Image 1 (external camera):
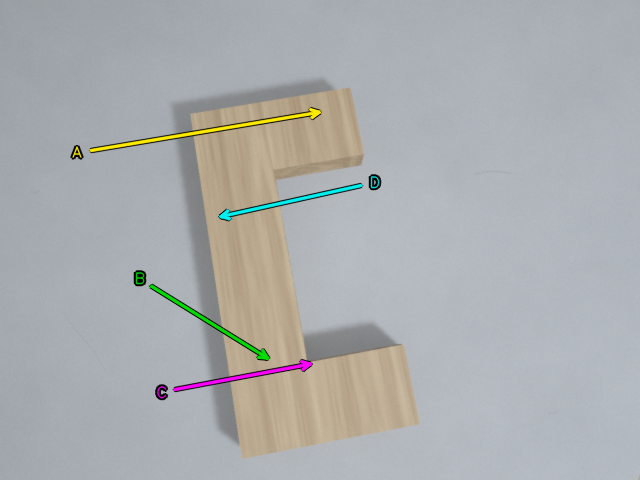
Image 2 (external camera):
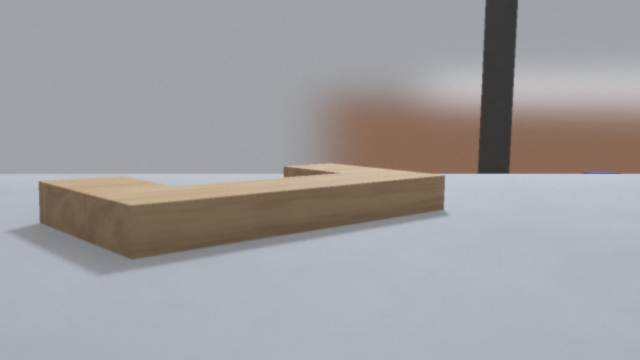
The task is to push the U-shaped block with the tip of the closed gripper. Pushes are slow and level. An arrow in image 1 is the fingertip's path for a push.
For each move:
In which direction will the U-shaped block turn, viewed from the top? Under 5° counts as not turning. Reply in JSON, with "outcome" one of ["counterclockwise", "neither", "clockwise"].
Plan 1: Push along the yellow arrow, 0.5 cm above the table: {"outcome": "clockwise"}
